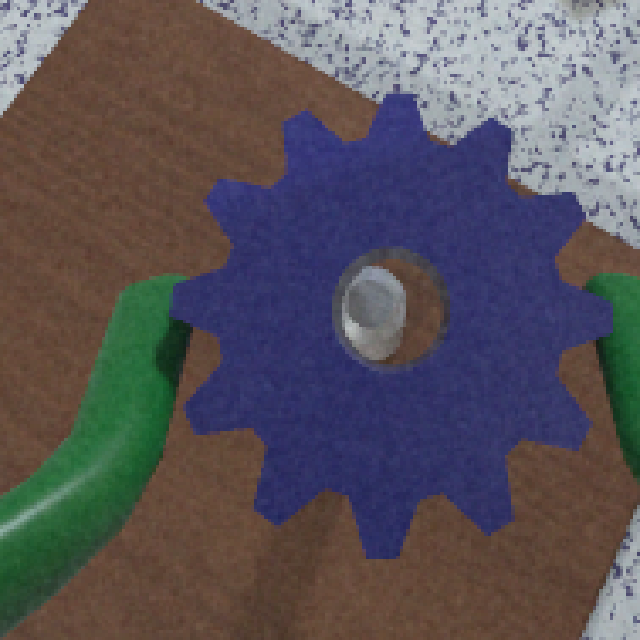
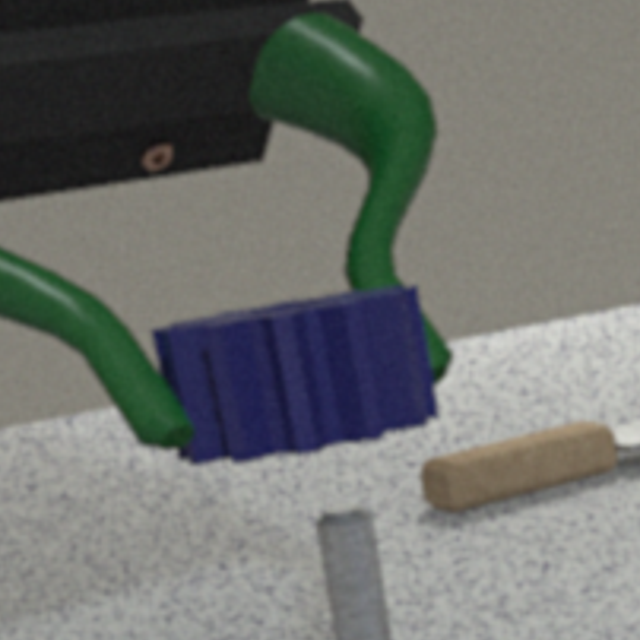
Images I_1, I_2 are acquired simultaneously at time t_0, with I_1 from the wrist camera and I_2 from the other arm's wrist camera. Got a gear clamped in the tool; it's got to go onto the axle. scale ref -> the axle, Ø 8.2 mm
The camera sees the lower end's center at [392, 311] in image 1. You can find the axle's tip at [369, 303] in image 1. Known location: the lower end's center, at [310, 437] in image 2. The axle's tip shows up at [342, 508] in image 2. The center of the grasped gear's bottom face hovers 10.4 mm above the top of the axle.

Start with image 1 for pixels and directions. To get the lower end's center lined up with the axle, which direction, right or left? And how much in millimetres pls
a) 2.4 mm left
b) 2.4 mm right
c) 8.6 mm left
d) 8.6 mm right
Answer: a
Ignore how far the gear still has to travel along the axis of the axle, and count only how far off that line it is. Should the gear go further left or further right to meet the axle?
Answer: left
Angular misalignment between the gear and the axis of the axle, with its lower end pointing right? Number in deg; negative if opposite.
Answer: 0.3
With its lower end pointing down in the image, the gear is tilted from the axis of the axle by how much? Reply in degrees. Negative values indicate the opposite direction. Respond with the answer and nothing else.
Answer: -3.7
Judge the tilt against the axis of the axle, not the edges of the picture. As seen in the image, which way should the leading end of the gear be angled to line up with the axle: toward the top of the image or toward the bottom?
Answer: bottom
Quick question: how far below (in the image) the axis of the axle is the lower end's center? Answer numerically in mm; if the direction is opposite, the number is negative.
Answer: 1.6
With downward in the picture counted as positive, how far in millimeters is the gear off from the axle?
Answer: +1.6 mm
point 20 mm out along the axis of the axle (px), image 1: [365, 284]
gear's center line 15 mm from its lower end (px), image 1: [391, 309]
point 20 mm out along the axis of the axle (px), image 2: [319, 366]
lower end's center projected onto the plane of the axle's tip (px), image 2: [322, 511]
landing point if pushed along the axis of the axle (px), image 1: [392, 318]
